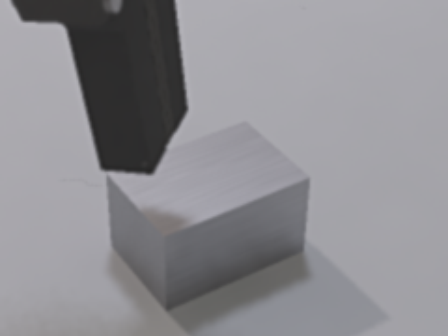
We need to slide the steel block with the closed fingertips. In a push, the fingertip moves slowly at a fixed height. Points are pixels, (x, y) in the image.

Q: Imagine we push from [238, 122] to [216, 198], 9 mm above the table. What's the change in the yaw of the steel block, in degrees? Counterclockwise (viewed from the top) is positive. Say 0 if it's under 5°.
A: -26
